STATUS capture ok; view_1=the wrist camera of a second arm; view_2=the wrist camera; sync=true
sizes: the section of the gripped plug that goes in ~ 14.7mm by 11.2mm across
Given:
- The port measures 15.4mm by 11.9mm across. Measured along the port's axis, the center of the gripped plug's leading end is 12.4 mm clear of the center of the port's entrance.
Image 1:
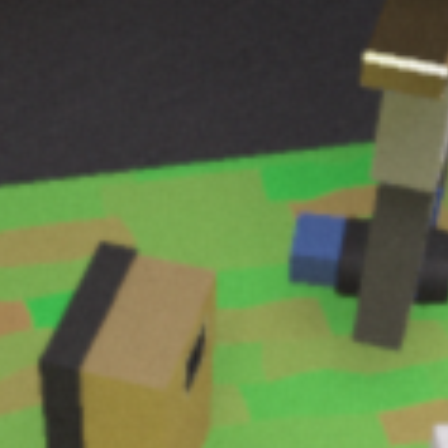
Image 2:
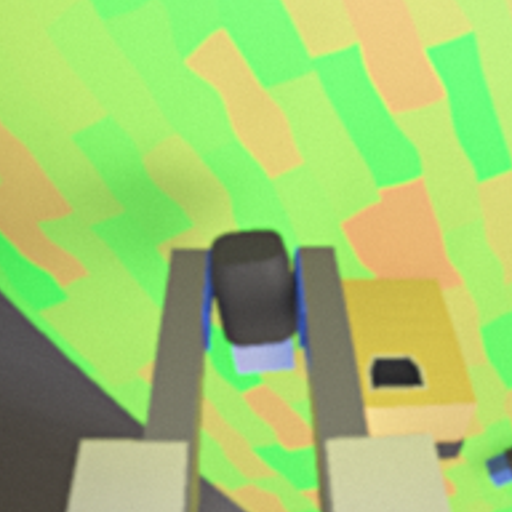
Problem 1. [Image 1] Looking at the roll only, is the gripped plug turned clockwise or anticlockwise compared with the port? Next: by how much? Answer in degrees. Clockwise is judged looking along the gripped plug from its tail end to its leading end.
1° anticlockwise
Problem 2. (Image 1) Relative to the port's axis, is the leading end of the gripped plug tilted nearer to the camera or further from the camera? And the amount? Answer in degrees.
4° nearer
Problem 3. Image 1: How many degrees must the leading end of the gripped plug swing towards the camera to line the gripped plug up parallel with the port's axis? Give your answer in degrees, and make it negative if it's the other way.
-4
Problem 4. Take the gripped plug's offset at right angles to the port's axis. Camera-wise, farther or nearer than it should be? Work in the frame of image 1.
Farther
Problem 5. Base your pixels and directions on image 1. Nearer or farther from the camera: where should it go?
nearer
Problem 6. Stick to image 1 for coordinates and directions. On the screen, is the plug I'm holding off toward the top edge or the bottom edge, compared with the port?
top
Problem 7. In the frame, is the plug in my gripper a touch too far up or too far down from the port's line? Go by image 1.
up
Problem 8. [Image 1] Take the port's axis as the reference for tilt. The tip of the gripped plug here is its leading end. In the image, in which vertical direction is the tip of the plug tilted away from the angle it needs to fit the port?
Down
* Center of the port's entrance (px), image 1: (194, 359)
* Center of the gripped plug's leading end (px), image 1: (292, 250)
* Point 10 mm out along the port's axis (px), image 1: (238, 369)
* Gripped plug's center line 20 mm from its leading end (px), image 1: (378, 260)
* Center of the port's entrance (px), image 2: (395, 372)
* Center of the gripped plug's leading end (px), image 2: (265, 355)
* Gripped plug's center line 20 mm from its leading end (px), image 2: (256, 301)
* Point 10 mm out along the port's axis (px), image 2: (400, 348)
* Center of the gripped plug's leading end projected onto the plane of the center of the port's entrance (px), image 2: (265, 385)
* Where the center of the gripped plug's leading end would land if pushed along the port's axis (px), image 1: (241, 240)
